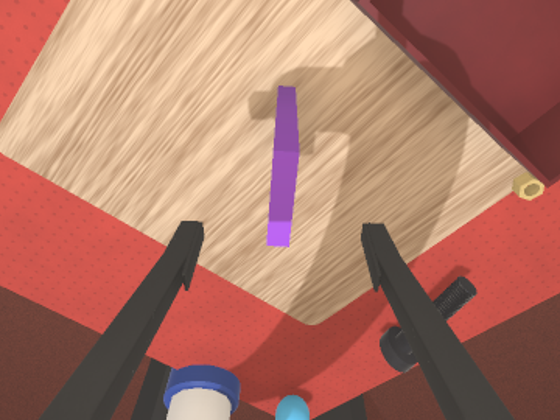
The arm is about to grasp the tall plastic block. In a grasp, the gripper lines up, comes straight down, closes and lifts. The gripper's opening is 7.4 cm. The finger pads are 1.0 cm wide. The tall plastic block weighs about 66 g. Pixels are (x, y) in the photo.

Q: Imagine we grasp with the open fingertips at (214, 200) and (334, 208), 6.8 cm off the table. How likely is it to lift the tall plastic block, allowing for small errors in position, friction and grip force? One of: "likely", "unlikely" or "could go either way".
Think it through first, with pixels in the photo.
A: Way in: clear.
The fingers overlap it by 2.4 cm from their tips.
Width at the pads: 1.2 cm
Once gripped, the pads press on it head-on.
Weight: about 66 g
Center of mass: (282, 156), 2.1 cm horizontally from the middle of where it's gripped
The pads can hold that.
Answer: likely
